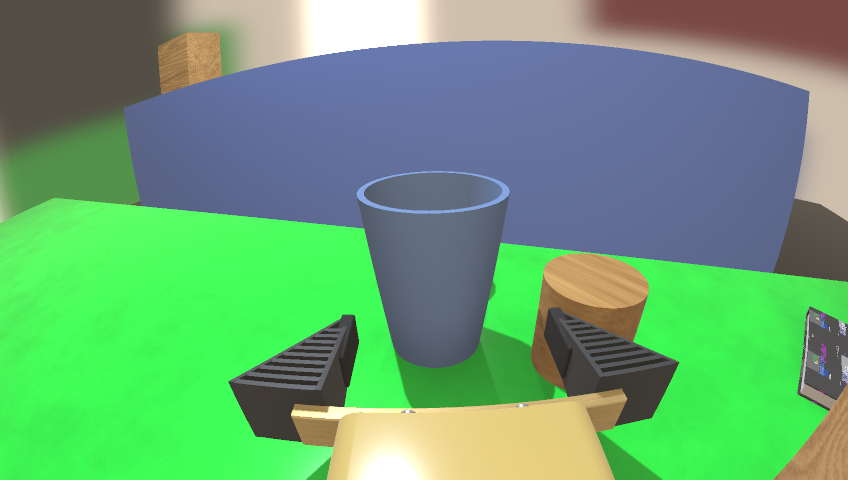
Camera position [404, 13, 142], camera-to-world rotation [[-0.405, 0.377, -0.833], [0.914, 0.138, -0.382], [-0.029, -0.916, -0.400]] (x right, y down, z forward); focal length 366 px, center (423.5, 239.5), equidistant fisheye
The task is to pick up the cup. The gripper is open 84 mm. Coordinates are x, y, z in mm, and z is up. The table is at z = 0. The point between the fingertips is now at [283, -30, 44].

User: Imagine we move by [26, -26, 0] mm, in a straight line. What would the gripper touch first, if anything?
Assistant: Nothing

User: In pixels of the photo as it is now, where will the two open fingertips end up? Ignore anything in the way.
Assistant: [275, 345] and [473, 346]

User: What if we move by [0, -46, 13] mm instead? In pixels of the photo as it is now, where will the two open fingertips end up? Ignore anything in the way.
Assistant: [277, 282] and [450, 280]

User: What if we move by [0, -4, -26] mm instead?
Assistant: [357, 368] and [529, 363]
